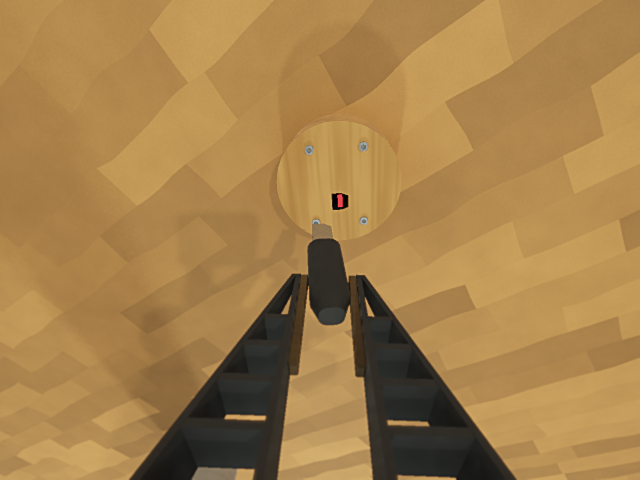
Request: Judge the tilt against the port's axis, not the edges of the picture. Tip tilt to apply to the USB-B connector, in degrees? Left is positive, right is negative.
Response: -8°

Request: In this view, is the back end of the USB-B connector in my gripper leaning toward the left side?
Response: No

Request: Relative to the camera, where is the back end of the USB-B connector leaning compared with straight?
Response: Away from the camera

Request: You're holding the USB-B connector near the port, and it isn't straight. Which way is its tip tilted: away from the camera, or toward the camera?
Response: toward

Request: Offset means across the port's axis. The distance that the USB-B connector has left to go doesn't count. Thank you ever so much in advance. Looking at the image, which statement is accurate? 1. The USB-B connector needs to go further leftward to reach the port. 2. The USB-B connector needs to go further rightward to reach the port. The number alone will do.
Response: 2
